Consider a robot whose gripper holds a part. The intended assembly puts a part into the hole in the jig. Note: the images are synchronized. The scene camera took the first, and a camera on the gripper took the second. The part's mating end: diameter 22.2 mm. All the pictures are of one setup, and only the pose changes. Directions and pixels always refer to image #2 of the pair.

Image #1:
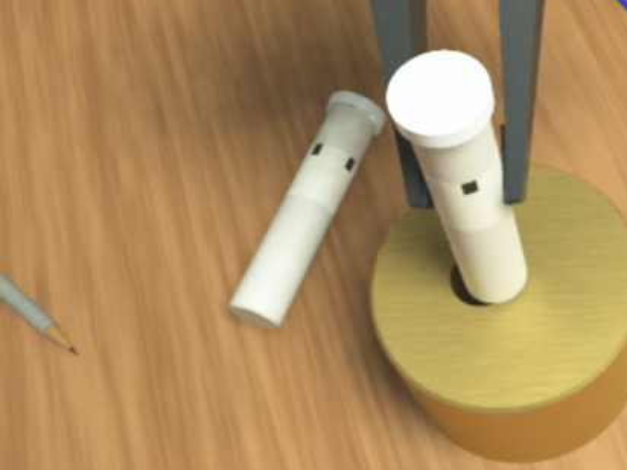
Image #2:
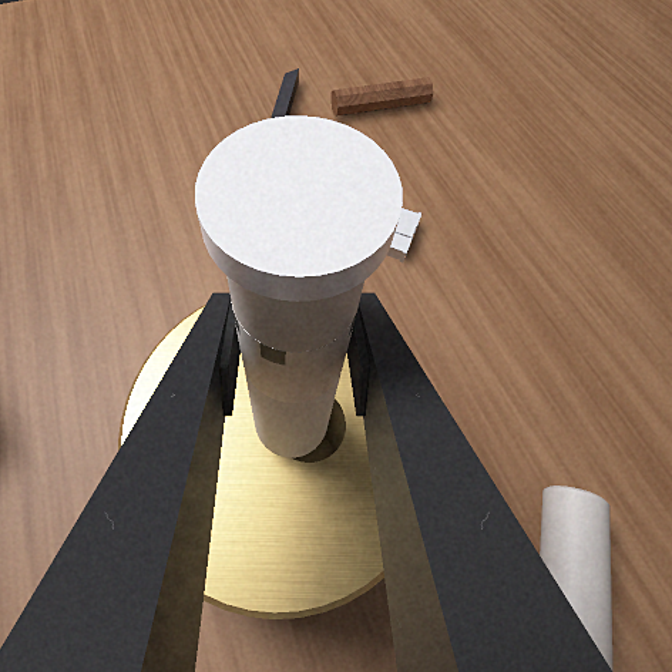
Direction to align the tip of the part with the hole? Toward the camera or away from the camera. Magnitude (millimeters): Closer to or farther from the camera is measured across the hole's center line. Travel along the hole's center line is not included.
0 mm
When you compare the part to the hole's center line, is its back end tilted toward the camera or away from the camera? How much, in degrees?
1° toward

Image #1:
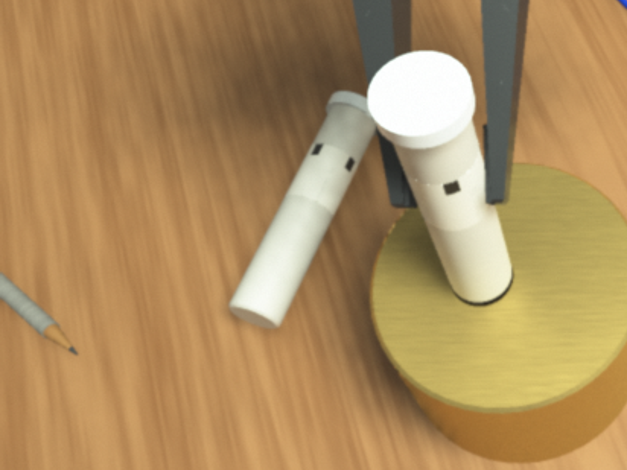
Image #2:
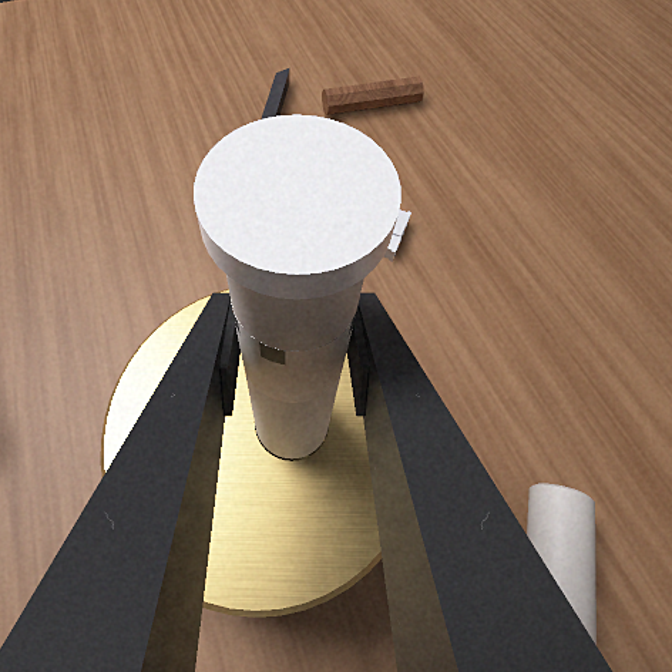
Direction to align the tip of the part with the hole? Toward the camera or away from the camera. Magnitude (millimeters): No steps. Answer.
0 mm
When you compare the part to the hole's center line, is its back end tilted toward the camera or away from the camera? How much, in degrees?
1° toward

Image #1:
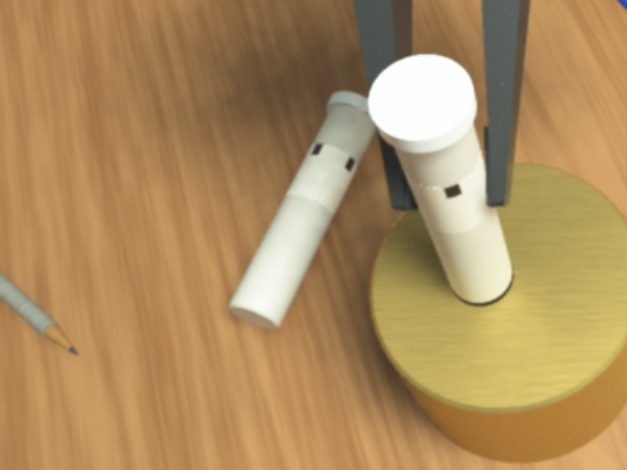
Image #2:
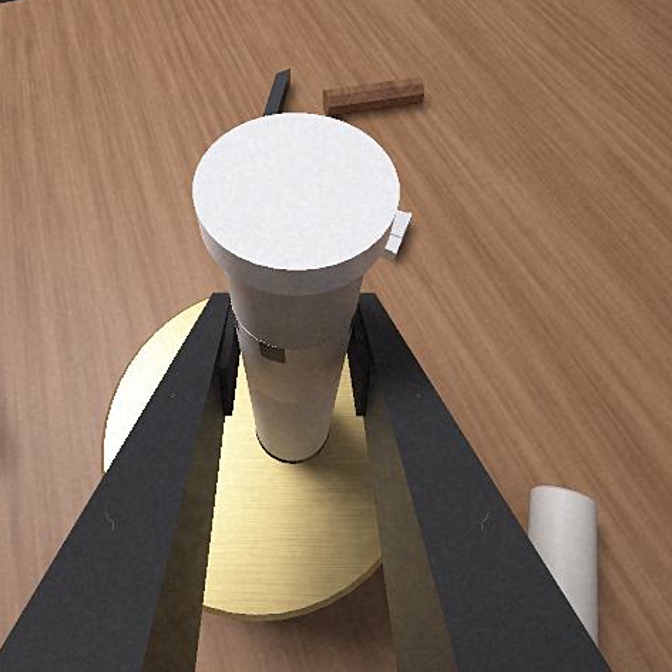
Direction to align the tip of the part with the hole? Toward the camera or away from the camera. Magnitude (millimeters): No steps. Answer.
0 mm
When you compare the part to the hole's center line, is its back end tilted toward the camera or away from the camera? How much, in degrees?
0°

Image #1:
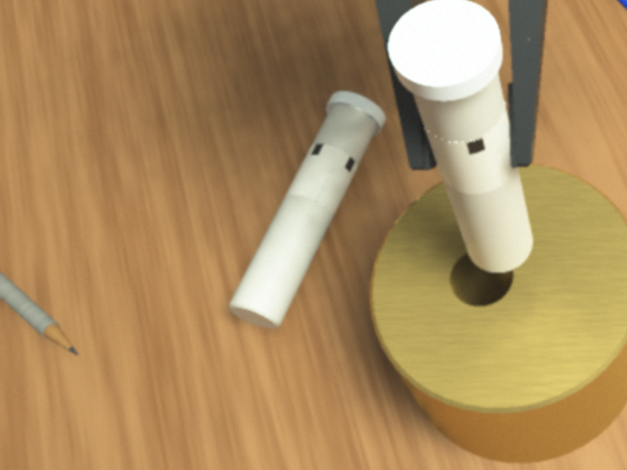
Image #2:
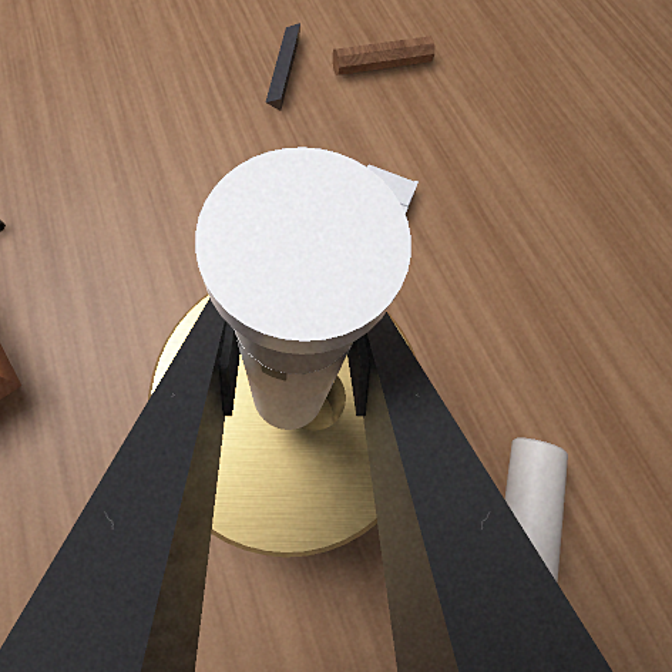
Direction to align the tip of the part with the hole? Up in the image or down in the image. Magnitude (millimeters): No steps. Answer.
2 mm up
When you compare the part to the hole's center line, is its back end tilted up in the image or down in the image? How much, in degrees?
0°
